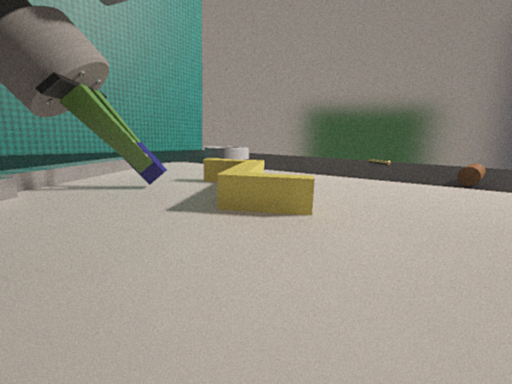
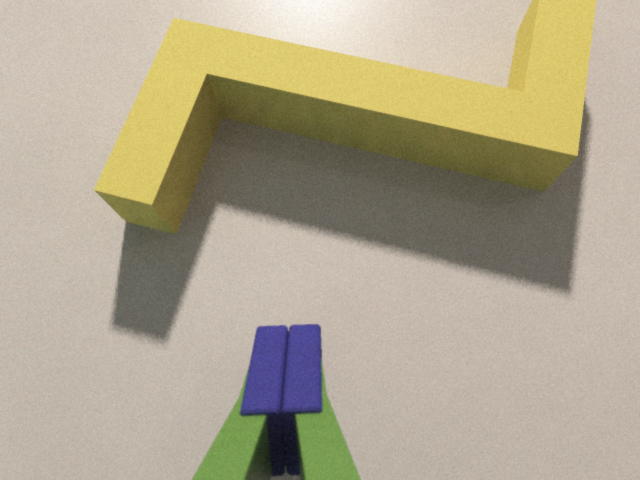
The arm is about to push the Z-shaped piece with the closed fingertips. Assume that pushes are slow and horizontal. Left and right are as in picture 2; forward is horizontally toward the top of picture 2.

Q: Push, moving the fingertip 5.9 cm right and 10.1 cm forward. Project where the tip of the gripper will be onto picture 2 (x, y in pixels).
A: [471, 47]

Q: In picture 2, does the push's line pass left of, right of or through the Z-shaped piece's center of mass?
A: Right of it

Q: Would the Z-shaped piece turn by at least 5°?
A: Yes
